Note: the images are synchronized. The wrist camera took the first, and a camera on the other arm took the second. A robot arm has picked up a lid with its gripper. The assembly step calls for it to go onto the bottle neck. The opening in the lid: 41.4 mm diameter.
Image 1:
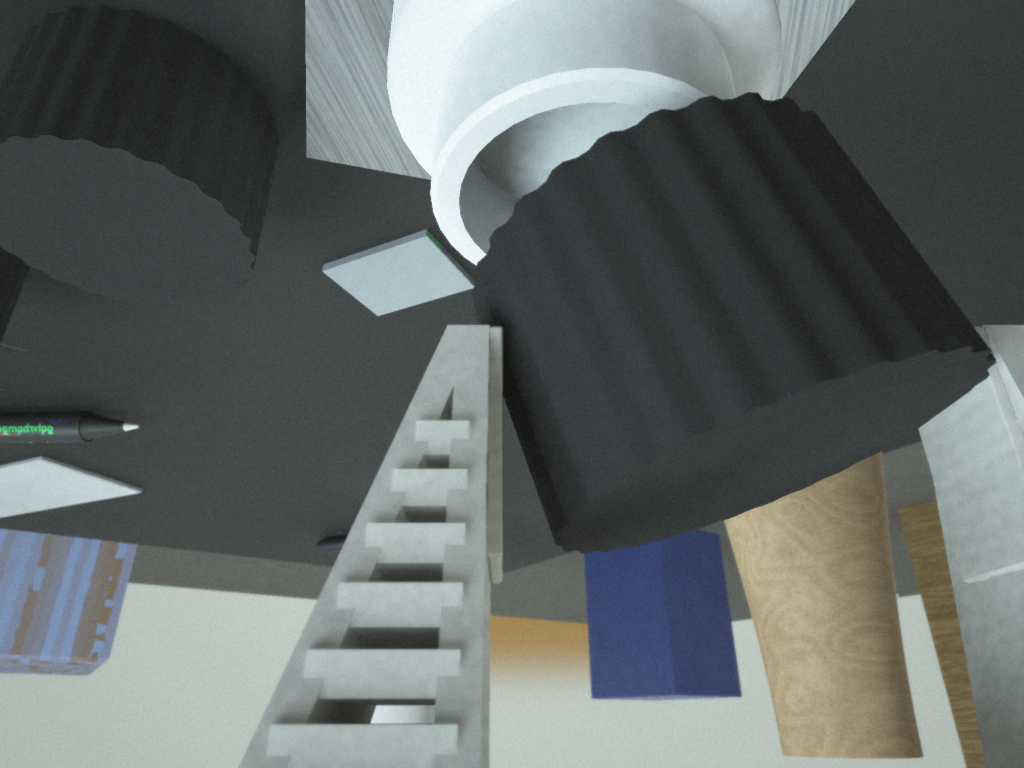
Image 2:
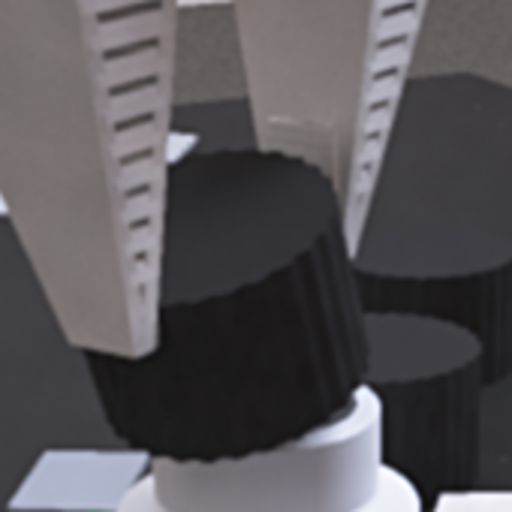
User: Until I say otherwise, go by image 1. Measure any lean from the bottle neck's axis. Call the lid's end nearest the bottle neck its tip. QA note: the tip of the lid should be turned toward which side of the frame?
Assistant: Right

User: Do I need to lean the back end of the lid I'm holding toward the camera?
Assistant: Yes.

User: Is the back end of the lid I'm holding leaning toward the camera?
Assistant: No.

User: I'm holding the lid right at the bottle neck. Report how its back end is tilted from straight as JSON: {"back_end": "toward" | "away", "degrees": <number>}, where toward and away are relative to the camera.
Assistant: {"back_end": "away", "degrees": 4}

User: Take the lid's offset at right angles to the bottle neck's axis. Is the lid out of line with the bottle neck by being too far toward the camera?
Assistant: No

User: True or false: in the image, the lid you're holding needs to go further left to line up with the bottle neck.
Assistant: True

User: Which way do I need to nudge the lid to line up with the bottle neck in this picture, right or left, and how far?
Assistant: Left, 7.2 mm
